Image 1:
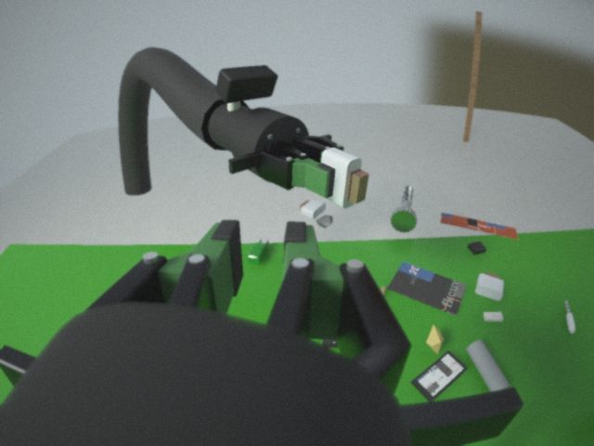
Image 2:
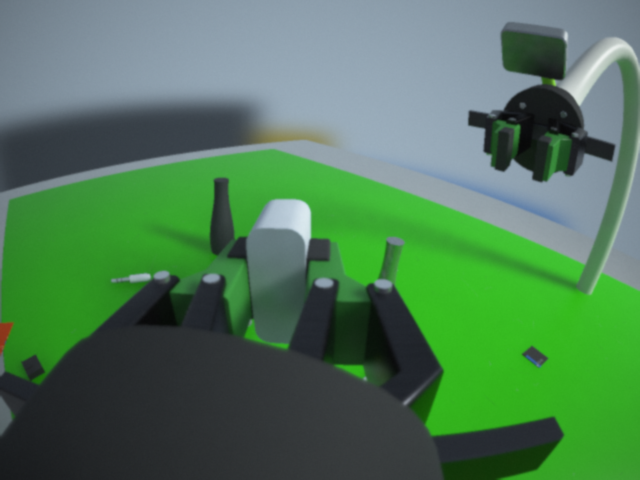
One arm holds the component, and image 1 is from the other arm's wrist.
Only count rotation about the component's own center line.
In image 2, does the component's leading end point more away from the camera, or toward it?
away
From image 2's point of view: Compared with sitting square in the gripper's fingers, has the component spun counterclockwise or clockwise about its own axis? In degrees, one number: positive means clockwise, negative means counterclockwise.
0
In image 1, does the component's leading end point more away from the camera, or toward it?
toward
